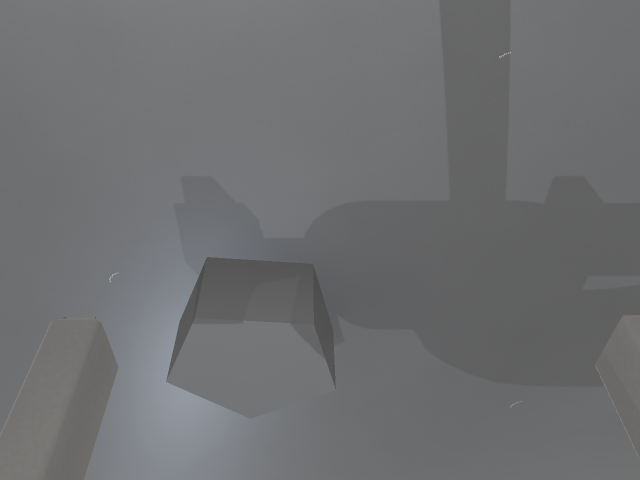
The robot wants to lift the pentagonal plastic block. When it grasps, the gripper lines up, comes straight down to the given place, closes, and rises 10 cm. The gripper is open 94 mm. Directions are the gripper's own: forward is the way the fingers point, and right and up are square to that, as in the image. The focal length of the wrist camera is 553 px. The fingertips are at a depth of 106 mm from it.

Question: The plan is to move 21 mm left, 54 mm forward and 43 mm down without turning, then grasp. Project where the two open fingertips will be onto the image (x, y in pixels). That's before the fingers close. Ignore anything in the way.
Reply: [122, 289] and [421, 288]

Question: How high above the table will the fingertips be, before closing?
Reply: 11 mm

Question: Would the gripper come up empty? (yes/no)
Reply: no
